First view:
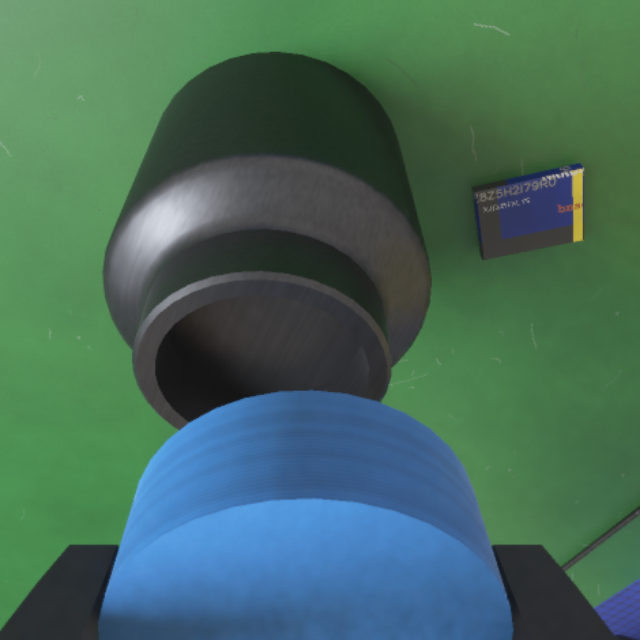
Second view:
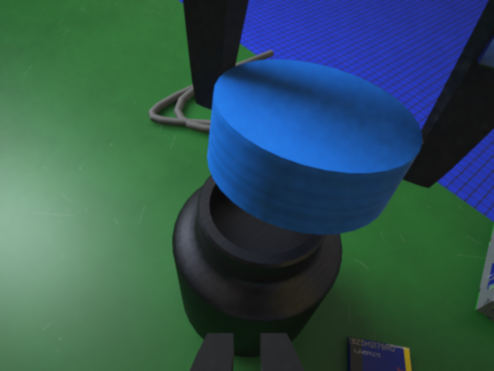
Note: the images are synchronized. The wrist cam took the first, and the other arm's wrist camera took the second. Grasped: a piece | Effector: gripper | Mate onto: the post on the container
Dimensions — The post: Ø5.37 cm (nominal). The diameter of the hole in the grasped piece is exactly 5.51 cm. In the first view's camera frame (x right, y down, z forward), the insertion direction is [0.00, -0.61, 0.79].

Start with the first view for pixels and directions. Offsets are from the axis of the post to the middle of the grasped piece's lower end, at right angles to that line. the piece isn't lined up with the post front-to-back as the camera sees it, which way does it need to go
forward, toward the camera
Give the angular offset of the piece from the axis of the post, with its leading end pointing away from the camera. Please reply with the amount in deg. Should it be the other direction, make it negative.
11
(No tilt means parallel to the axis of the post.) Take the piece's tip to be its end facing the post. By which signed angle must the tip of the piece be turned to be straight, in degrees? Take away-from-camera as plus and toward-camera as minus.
-11°
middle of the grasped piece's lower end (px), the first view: [305, 526]
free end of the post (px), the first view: [262, 377]
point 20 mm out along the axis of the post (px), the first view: [256, 458]
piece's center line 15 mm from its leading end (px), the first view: [305, 607]
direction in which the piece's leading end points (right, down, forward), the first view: [0.00, -0.45, 0.89]
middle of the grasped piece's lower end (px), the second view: [298, 164]
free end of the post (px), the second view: [264, 204]
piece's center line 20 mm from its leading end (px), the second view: [316, 108]
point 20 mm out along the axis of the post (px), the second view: [271, 171]
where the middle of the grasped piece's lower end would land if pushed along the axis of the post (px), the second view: [282, 217]
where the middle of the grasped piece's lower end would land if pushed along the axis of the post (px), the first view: [305, 386]
